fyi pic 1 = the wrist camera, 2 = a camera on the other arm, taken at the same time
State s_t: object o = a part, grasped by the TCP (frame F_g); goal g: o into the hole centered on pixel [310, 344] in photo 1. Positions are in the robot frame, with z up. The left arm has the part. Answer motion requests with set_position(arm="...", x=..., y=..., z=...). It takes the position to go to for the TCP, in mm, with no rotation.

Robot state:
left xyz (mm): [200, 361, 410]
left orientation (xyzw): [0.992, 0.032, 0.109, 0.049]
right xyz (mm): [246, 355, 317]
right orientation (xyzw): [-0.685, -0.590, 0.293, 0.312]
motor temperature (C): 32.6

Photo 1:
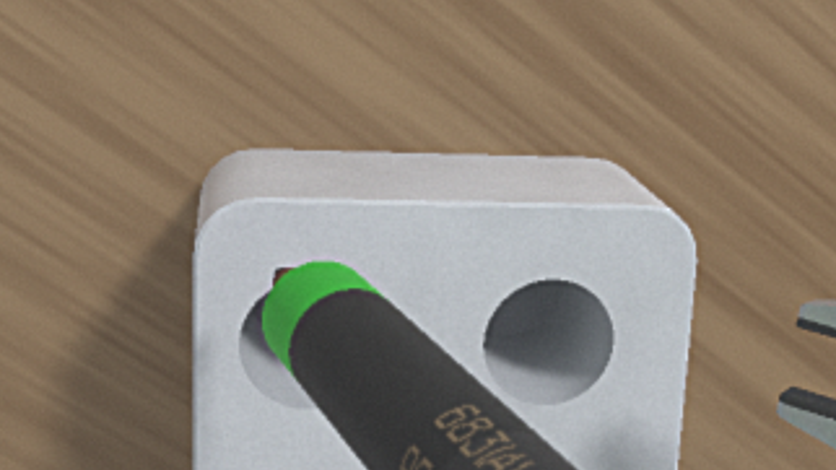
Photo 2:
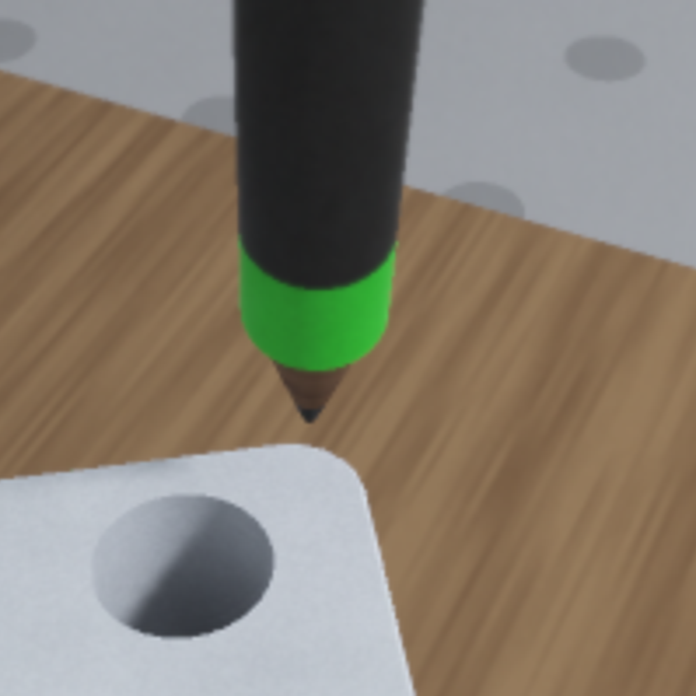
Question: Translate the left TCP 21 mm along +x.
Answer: set_position(arm="left", x=221, y=361, z=410)
